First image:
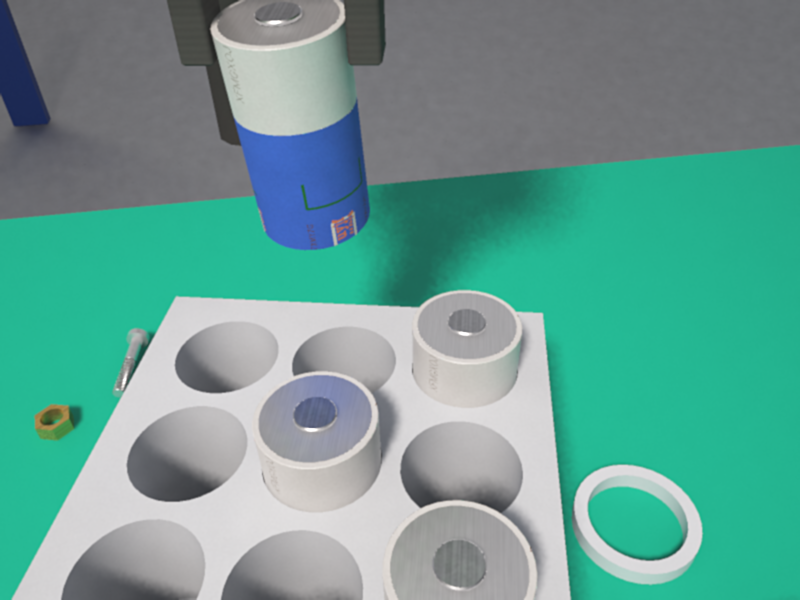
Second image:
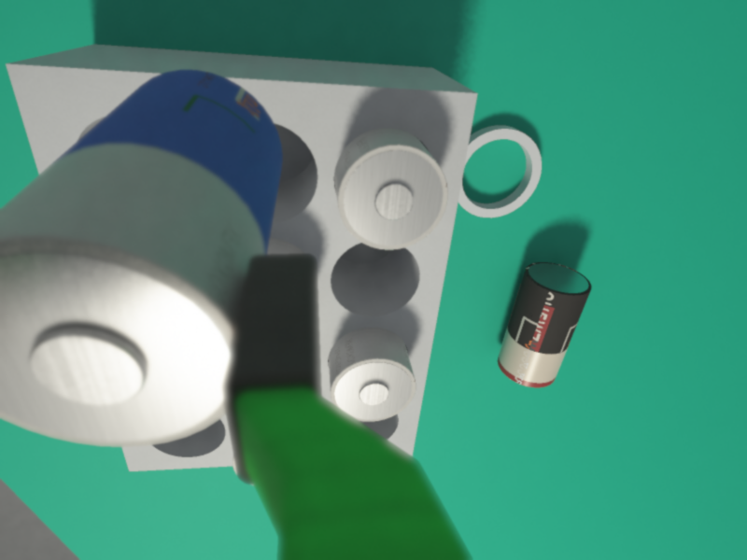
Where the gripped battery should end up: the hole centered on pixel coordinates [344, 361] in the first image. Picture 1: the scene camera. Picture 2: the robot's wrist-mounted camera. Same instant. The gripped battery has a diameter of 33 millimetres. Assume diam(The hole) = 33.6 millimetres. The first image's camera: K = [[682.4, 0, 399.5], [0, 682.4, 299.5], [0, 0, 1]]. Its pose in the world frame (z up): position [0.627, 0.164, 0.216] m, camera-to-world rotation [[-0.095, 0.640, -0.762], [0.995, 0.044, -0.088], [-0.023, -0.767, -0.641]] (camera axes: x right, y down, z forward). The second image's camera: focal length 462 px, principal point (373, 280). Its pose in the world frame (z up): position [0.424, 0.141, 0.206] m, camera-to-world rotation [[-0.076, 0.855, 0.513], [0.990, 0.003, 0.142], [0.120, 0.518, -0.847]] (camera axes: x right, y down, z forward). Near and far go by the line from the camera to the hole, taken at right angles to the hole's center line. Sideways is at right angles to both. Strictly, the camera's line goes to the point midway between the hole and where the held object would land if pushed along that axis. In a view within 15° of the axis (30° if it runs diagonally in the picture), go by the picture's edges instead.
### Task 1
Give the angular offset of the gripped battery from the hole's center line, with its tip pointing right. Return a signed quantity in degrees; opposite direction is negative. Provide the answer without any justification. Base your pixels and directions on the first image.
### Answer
3
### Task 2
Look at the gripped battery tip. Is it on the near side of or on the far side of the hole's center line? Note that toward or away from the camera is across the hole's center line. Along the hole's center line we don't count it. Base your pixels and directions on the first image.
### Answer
far side
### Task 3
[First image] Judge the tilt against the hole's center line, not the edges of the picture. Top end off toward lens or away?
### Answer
toward
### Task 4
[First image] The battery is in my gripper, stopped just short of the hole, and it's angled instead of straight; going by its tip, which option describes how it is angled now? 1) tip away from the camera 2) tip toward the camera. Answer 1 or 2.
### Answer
1
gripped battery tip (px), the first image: (316, 215)
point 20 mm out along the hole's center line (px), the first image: (339, 314)
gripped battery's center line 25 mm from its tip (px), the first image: (303, 144)
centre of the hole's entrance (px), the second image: (264, 175)
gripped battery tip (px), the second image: (204, 150)
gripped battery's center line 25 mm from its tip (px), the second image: (175, 207)
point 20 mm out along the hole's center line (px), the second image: (259, 198)
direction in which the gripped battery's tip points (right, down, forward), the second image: [-0.08, -0.61, 0.79]
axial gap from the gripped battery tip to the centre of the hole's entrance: 43 mm
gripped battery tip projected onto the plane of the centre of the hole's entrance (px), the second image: (232, 109)
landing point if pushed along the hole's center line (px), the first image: (328, 319)
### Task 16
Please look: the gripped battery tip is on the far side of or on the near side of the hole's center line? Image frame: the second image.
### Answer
near side
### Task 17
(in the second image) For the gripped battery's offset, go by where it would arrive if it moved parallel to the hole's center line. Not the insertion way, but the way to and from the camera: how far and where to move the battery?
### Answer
15 mm farther from the camera
